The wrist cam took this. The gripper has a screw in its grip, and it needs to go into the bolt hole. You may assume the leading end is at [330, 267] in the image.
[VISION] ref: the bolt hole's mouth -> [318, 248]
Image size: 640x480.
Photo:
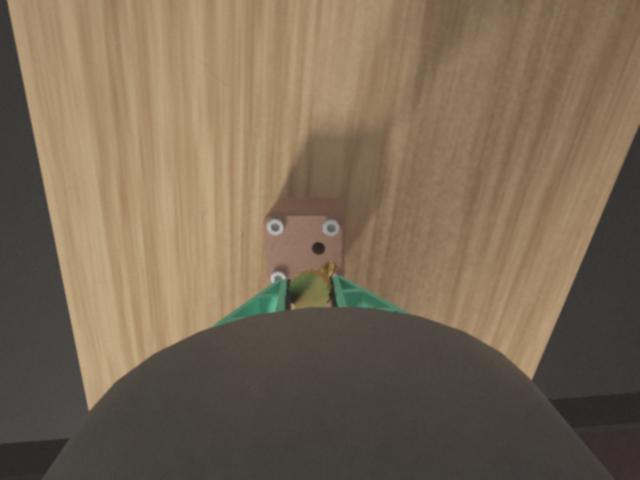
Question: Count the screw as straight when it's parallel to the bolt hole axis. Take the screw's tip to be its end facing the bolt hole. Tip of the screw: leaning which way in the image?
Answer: Right

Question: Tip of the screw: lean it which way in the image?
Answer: Left

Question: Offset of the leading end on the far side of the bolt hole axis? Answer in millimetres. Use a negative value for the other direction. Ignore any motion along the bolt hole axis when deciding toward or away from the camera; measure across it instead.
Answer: 0.3

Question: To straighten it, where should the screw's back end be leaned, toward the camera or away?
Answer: It should be leaned away from the camera.

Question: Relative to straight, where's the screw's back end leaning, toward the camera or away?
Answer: It's leaning toward the camera.
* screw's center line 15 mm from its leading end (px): [320, 279]
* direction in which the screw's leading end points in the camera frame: [0.23, -0.18, 0.96]
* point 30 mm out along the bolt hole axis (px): [312, 284]
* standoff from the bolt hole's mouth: 15.4 mm
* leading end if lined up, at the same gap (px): [315, 264]
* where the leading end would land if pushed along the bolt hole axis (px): [331, 250]
